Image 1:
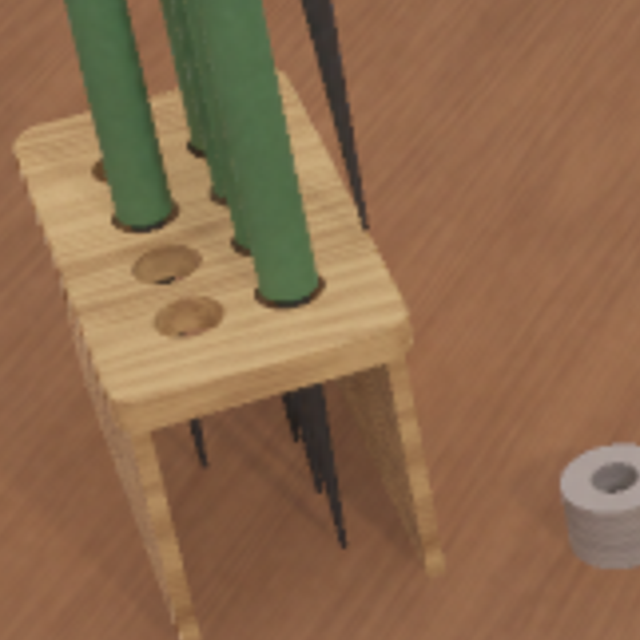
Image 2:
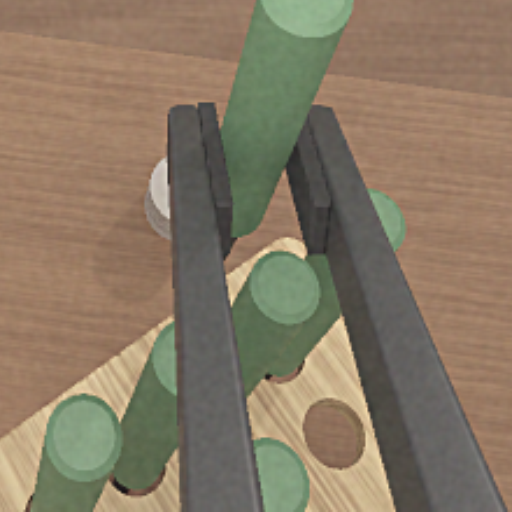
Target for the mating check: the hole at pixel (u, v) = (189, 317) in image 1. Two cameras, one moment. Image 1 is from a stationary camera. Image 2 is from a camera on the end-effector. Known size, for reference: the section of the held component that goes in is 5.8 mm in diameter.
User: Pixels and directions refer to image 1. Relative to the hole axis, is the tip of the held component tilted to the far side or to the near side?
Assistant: near side
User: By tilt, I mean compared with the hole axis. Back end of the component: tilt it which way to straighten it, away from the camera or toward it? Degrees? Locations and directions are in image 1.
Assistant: Toward the camera, 4°
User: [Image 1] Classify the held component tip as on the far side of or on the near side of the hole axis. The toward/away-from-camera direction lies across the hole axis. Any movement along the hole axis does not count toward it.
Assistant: far side
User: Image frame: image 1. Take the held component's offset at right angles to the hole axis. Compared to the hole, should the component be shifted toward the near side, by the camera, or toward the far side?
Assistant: Toward the near side, 10.9 mm.
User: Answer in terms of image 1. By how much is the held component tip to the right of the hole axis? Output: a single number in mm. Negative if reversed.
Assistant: 30.0
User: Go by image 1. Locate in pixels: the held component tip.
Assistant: (365, 229)
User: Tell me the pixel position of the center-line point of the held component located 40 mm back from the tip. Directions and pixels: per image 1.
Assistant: (318, 10)
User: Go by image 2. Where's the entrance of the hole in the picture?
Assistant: (334, 433)
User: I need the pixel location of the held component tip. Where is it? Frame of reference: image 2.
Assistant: (200, 297)
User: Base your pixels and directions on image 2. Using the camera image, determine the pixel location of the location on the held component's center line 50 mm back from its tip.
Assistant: (229, 214)
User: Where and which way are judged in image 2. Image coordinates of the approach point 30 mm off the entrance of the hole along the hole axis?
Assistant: (379, 393)
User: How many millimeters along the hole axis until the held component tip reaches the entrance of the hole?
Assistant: 2.6 mm
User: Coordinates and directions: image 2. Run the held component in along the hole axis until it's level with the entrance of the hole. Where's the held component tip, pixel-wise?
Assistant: (198, 301)
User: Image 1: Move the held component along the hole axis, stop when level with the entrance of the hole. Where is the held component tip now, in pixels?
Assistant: (368, 242)
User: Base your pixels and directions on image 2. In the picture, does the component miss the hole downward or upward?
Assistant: It misses upward in the picture.
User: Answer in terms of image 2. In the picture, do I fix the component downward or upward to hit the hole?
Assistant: Fix it downward in the picture.
